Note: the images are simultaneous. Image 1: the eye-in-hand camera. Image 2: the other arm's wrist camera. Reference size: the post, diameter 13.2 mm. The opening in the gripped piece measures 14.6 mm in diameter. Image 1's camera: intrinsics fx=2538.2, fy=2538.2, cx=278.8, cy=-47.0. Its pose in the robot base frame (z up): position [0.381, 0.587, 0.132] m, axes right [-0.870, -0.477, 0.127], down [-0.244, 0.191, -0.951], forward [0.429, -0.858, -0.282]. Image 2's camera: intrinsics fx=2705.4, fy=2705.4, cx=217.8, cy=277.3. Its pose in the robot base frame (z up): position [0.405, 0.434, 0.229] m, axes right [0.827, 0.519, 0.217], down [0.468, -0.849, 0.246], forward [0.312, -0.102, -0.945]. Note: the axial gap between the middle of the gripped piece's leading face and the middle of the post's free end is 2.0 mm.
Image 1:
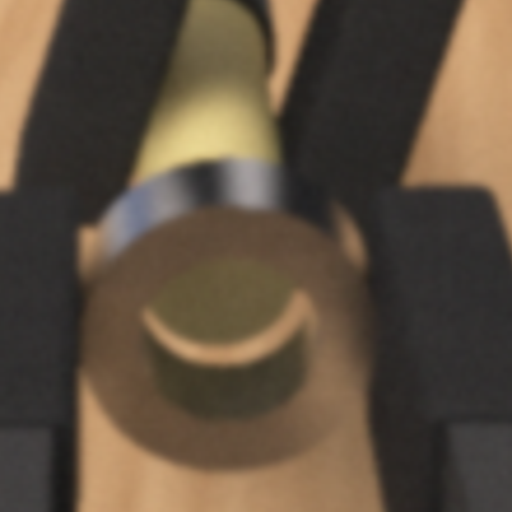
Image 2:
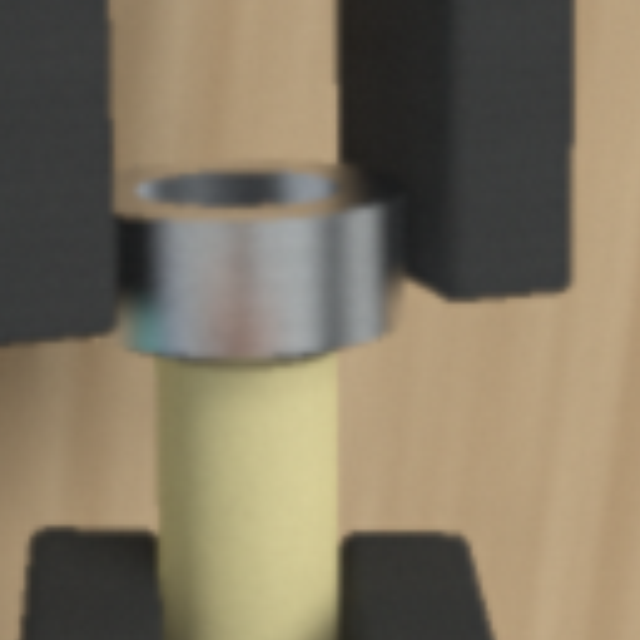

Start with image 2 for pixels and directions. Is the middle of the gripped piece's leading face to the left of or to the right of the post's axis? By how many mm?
left, 0.4 mm
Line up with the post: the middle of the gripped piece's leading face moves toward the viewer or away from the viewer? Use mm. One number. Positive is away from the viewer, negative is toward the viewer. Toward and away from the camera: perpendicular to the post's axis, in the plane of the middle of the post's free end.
0.3
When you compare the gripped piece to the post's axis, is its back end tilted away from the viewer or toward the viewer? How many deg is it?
0°
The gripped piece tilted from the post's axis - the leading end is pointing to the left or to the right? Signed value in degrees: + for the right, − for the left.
0
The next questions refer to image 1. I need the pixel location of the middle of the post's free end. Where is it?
(218, 277)
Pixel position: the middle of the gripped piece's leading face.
(224, 286)
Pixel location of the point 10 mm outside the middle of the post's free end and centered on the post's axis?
(222, 332)
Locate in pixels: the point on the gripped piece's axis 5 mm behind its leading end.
(227, 314)
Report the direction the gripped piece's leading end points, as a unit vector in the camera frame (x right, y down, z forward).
[-0.06, -0.33, 0.94]
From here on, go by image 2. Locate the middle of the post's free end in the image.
(245, 347)
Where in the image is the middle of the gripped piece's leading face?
(239, 320)
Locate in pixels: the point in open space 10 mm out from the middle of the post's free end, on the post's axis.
(243, 212)
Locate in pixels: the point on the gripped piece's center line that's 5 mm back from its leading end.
(238, 253)
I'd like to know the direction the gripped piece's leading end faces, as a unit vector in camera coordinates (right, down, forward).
[0.02, 0.98, 0.22]
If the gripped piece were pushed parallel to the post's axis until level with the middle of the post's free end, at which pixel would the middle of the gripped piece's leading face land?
(240, 348)
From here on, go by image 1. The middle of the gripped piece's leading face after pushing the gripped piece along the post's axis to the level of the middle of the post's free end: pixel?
(223, 275)
